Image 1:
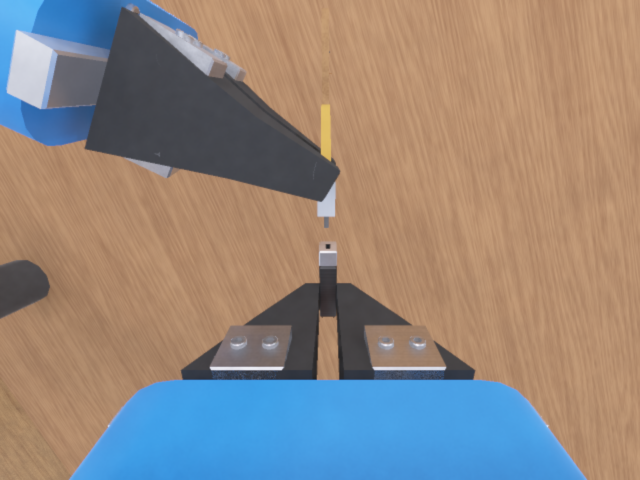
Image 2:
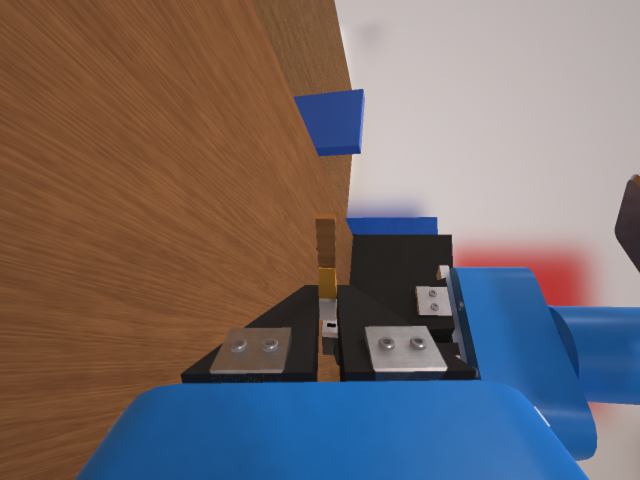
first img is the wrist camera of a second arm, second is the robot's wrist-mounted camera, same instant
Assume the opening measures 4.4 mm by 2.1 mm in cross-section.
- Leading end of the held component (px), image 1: (326, 225)
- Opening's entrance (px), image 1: (328, 246)
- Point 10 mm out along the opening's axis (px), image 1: (328, 223)
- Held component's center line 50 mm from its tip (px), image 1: (325, 85)
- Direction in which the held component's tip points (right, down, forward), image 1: [0.00, 0.90, 0.44]
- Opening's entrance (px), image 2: (331, 325)
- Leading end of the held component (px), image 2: (328, 318)
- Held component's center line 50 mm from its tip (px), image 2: (326, 256)
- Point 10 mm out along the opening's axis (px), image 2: (331, 316)
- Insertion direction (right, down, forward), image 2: [0.01, 0.63, 0.77]
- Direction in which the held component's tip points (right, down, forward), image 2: [0.01, 0.63, 0.77]
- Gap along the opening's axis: 8 mm
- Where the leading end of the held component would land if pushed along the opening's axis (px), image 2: (328, 326)
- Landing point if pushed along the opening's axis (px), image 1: (326, 244)
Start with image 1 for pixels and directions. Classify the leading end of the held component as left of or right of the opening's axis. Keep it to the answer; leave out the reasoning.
Left
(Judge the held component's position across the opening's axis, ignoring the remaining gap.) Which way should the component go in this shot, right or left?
It should go right.
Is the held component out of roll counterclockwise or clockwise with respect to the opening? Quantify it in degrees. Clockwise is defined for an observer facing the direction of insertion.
Unclear from this view: somewhere between 23° clockwise and 5° counterclockwise. A closer look or another angle would help.
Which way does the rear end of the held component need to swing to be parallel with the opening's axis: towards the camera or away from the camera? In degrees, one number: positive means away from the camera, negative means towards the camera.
0
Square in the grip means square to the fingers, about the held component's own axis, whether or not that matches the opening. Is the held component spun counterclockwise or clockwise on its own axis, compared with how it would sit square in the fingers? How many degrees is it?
Hard to tell from this view: probably between 17° clockwise and 11° counterclockwise. I'd look again from closer, or from another side.
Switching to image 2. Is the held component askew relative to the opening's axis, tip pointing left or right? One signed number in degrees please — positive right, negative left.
0
